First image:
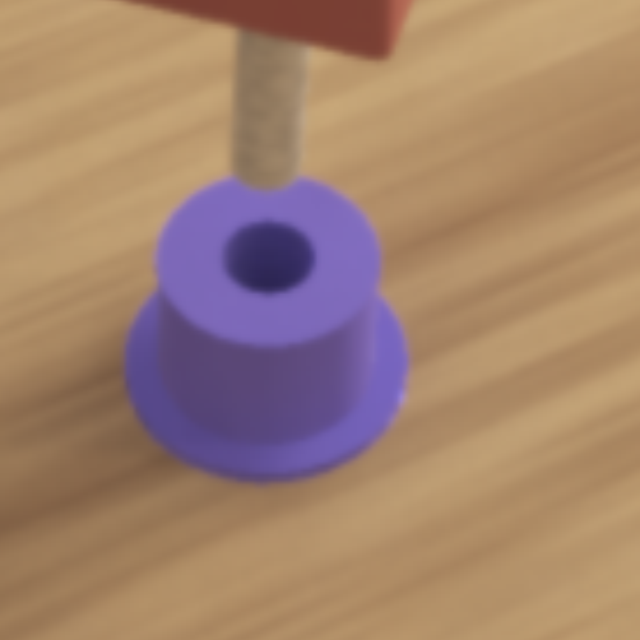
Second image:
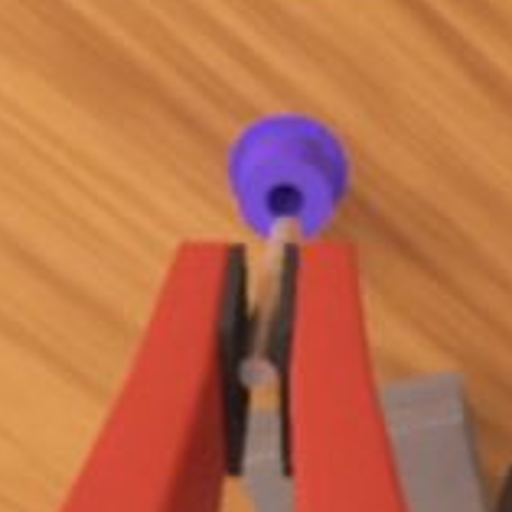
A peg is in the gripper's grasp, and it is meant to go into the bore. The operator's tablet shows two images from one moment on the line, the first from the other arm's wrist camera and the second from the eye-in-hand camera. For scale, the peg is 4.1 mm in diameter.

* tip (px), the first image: (265, 164)
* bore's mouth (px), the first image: (268, 257)
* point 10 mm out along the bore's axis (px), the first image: (270, 142)
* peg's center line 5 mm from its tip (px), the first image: (269, 101)
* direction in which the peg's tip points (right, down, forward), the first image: [-0.09, 0.67, 0.74]
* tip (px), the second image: (287, 230)
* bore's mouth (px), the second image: (284, 201)
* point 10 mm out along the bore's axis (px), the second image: (281, 234)
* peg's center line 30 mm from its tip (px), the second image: (262, 345)
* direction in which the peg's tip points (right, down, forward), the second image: [0.03, -0.49, 0.87]
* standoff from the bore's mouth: 8.9 mm
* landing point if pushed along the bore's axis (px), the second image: (289, 201)
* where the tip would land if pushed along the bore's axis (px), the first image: (263, 265)
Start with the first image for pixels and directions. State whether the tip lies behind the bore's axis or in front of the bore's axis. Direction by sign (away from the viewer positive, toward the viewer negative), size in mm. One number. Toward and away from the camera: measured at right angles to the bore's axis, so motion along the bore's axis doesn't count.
-0.6
